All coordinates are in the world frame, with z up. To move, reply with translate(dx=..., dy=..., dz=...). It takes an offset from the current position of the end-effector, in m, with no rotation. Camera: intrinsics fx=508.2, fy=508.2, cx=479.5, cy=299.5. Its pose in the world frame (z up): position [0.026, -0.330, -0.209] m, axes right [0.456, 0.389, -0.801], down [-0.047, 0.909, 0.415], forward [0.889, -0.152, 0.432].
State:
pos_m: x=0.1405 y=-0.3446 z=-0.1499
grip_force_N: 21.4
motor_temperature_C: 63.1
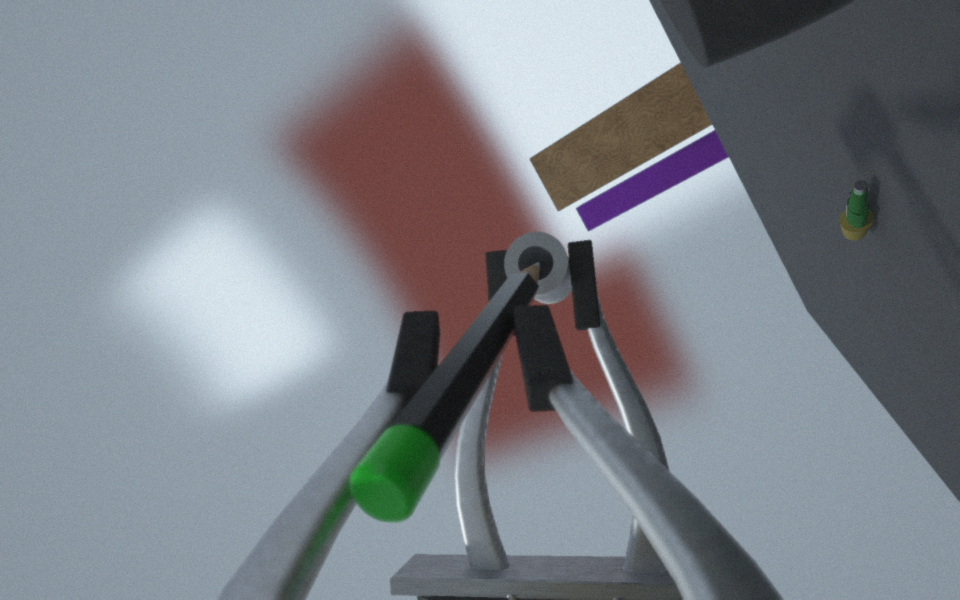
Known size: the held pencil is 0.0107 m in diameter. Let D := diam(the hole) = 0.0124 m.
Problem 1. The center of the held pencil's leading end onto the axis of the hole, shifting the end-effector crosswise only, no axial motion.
translate(dx=-0.0002, dy=-0.0012, dz=0.0009)
